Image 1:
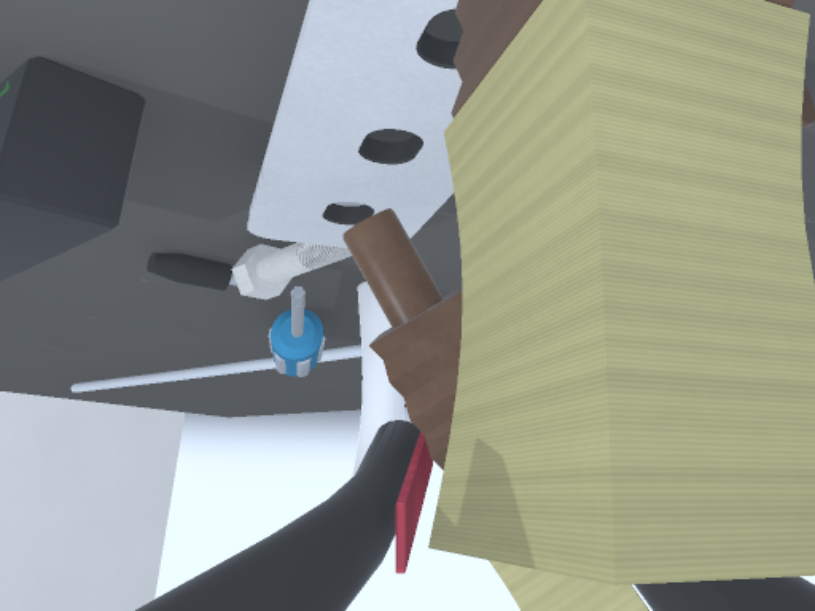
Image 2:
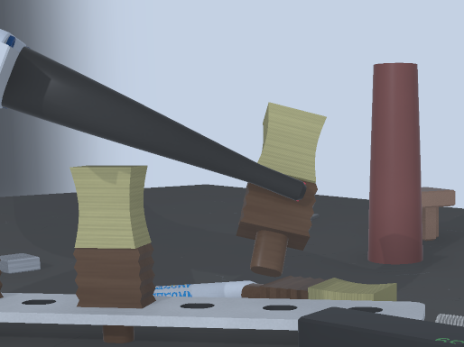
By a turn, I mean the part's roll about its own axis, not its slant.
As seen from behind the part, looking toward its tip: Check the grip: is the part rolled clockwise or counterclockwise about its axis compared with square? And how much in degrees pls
7 deg clockwise
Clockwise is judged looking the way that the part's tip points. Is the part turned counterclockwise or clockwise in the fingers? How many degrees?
7 deg clockwise
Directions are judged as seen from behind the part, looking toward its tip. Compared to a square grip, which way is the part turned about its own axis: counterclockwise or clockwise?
clockwise
